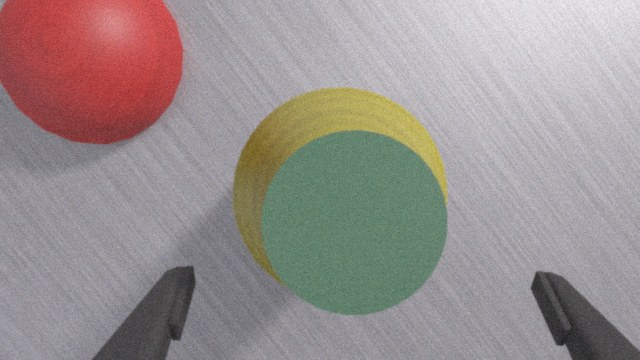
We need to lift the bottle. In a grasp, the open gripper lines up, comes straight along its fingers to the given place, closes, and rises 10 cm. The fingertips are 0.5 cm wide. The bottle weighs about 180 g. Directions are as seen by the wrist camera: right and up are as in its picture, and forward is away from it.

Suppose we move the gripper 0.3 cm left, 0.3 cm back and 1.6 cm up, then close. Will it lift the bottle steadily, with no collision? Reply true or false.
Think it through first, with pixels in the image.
Open fingertips: [174, 189] and [523, 195]
Their height above the table: 13.2 cm
Way in: clear.
The fingers overlap it by 2.4 cm from their tips.
Width at the pads: 2.7 cm
Once gripped, the pads press on it head-on.
Weight: about 180 g
Center of mass: [333, 183]
The pads can hold that.
Answer: true

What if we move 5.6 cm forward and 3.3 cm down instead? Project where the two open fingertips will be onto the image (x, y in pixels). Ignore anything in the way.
[239, 349] and [457, 352]

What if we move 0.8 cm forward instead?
[204, 266] and [516, 271]

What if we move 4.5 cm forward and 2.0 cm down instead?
[233, 316] and [468, 319]

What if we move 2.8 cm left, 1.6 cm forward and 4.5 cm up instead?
[87, 57] and [379, 63]

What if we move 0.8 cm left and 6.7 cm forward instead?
[218, 236] and [422, 239]

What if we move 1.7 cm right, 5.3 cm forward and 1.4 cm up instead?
[294, 192] and [515, 196]

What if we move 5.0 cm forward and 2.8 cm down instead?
[236, 342] and [463, 346]
